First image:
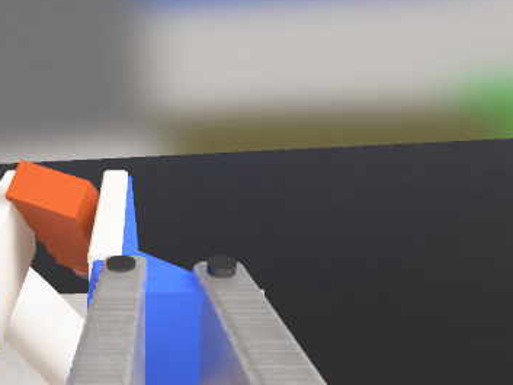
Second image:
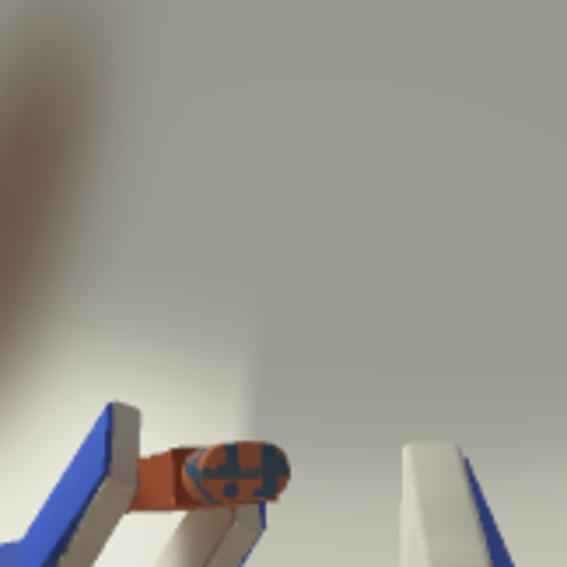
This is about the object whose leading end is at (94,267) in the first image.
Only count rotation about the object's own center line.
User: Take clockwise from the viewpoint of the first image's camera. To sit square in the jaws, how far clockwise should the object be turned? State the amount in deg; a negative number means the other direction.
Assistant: -20
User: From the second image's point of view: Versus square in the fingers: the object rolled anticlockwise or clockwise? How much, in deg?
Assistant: Anticlockwise, 20 deg
